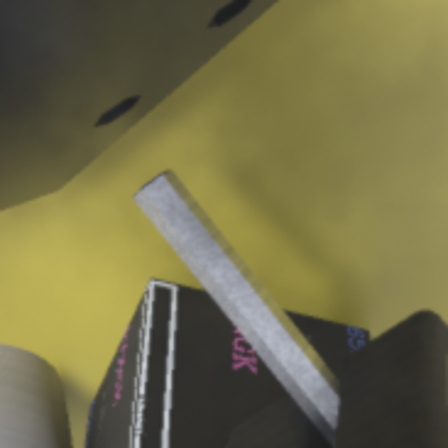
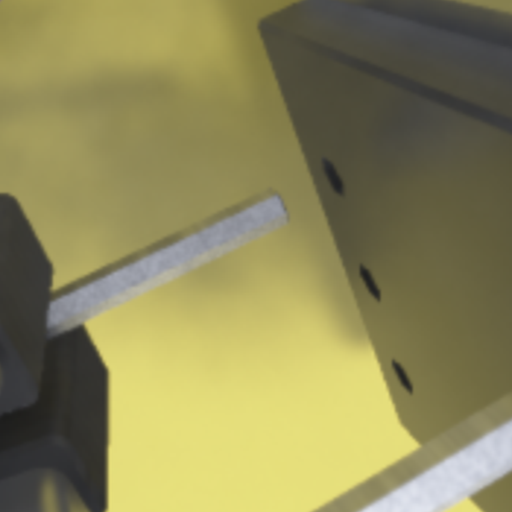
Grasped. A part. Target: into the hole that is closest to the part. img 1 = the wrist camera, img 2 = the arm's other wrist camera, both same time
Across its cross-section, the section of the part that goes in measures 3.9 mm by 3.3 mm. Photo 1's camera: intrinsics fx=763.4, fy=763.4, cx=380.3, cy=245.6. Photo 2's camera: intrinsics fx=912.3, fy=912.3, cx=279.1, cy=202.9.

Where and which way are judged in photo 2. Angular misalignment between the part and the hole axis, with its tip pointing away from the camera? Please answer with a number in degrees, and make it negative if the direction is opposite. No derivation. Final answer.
-3
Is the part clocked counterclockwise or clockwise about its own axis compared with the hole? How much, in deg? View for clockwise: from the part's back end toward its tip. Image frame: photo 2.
clockwise, 3°
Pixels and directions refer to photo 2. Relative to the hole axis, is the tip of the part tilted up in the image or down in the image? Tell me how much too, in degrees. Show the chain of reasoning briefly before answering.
Tip at [281, 204]
20 mm back along its center line: [88, 296]
If it were straight, that would be at [90, 301]
The difference has a component of 5.3 px up in the image
At about 10.87 px/mm, that's 5.3 / 10.87 = 0.5 mm
Its back end leans asin(0.5 / 20) = 1° that way, so its tip points down in the image
Answer: down, 1°
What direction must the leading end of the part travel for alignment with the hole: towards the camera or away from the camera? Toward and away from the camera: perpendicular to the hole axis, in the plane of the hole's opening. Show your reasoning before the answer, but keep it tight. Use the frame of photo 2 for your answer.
Photo 2: tip at [281, 204], hole at [333, 177]
Photo 1: tip at [151, 181], hole at [117, 111]
Let g be the gap along the axis, d the offset away from photo 2's camera, and s the offset downward in photo 2
s ≈ 0.1 mm
In photo 2 it looks 5.6 mm out along the axis: 0.96 g + 0.28 d = 5.6
In photo 1 it looks -1.3 mm across the axis (right is positive): 0.84 d + 0.55 s = -1.3
Solving: g = 6.3 mm, d = -1.6 mm
Answer: away
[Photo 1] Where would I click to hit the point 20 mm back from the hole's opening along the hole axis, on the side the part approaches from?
[264, 306]
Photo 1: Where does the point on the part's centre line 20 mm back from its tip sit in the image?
[301, 370]
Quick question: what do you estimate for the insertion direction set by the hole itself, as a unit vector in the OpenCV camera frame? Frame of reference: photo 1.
[-0.58, -0.81, -0.10]
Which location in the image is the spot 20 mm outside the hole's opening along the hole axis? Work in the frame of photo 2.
[151, 269]
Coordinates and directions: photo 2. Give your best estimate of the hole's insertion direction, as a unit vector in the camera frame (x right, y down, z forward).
[0.87, -0.44, 0.21]
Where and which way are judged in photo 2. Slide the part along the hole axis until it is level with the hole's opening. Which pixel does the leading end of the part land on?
[337, 175]
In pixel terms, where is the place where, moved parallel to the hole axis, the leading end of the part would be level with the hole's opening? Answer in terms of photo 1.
[102, 118]
